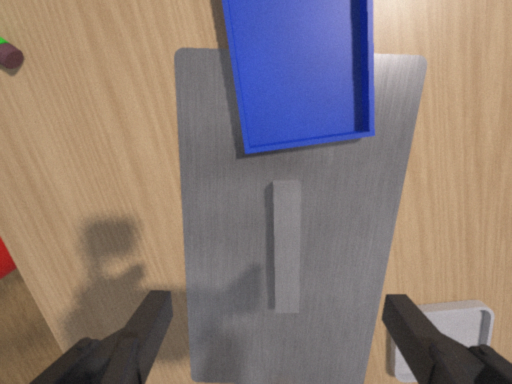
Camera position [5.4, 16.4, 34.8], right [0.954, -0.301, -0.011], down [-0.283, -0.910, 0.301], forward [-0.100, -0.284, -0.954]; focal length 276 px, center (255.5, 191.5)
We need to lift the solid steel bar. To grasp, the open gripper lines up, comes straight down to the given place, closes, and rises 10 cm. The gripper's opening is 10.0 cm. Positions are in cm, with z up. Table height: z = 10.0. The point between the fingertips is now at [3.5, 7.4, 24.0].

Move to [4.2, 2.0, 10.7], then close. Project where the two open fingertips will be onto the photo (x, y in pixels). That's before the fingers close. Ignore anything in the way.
[240, 253] and [341, 254]

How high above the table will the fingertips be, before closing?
0.7 cm

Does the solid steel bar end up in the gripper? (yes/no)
yes
